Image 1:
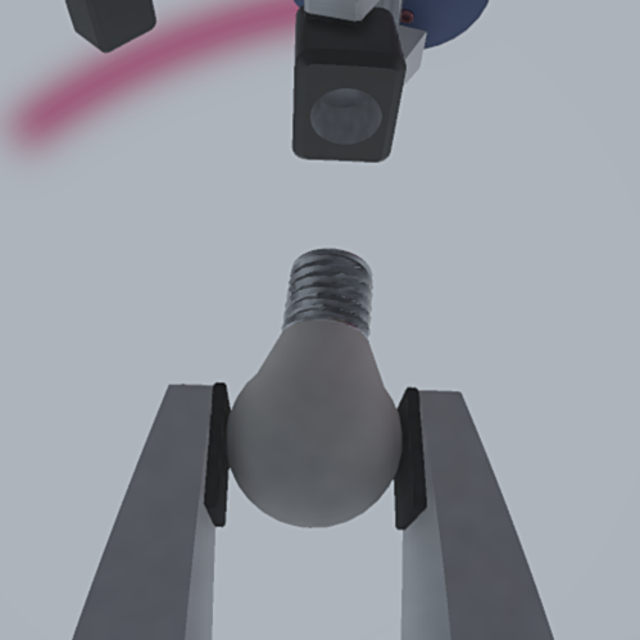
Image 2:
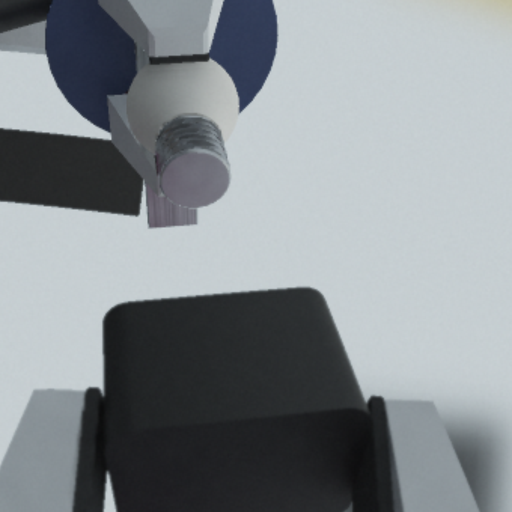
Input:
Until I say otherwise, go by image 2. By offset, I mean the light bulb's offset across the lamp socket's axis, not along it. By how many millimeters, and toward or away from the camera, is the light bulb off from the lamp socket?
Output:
4 mm toward the camera.
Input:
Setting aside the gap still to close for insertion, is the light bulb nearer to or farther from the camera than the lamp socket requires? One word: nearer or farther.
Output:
nearer
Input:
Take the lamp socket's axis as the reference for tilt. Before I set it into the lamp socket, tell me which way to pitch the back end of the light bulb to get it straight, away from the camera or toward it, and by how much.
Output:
Away from the camera by 5.7°
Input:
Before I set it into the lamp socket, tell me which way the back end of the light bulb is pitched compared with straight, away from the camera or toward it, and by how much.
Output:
Toward the camera by 5.7°
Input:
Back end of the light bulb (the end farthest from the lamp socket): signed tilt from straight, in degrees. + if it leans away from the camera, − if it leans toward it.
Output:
-5.7°
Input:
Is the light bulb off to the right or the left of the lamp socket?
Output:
It's off to the right.
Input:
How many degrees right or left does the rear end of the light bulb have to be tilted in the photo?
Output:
1.9° left.
